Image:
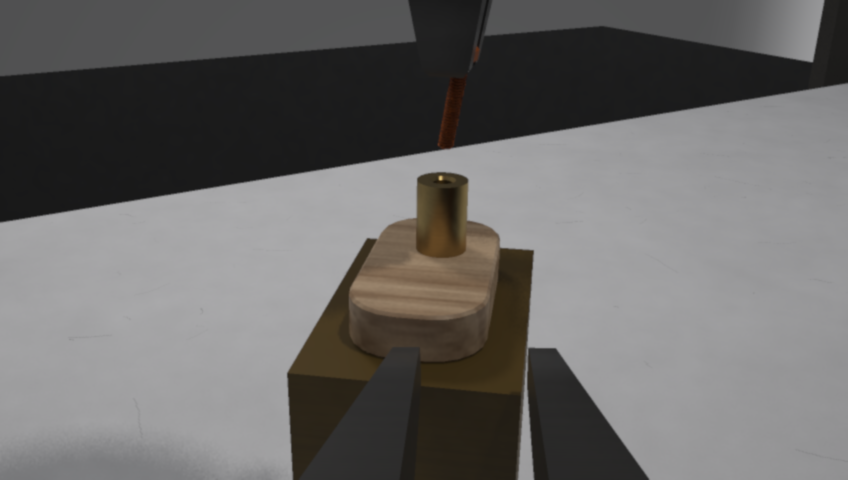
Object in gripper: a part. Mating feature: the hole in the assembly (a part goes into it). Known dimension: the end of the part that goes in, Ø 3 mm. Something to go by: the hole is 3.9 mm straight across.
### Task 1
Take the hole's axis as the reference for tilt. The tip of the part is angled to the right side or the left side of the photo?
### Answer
It is angled to the left side.
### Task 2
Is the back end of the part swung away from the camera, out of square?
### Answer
No
